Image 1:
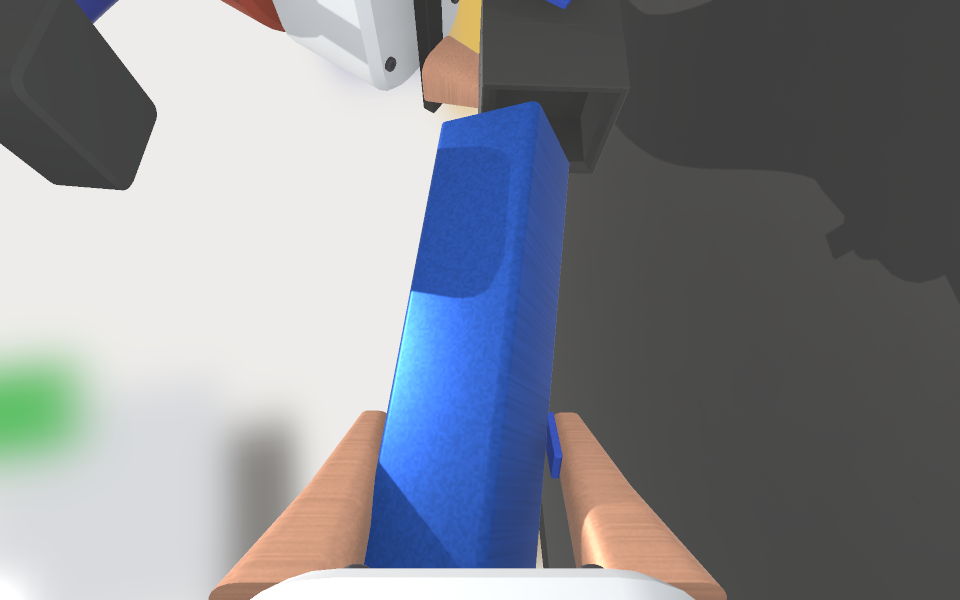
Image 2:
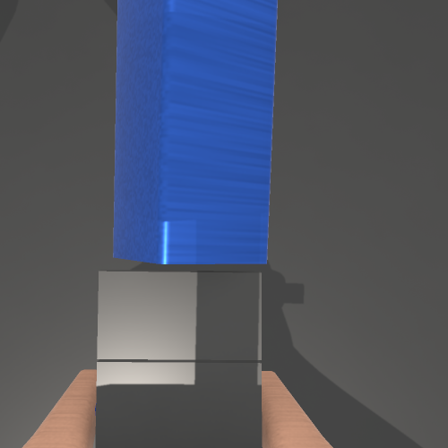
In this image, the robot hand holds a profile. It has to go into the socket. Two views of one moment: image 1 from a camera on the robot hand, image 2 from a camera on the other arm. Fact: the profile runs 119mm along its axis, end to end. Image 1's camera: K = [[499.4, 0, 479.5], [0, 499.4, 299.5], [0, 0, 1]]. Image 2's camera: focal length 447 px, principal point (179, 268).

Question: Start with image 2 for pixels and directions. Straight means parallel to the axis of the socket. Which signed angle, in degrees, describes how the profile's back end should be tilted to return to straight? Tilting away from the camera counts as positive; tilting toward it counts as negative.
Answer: +7°
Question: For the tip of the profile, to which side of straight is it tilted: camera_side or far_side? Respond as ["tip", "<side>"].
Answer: ["tip", "far_side"]
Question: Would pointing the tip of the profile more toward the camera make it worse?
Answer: No
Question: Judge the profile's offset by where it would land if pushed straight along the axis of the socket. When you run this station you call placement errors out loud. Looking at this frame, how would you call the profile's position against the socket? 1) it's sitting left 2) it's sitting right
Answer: 2
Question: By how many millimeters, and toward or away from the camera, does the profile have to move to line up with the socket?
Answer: 11.0 mm away from the camera.
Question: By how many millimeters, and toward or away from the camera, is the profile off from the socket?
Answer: 11.0 mm toward the camera.
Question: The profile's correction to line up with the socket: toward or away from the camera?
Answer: Away
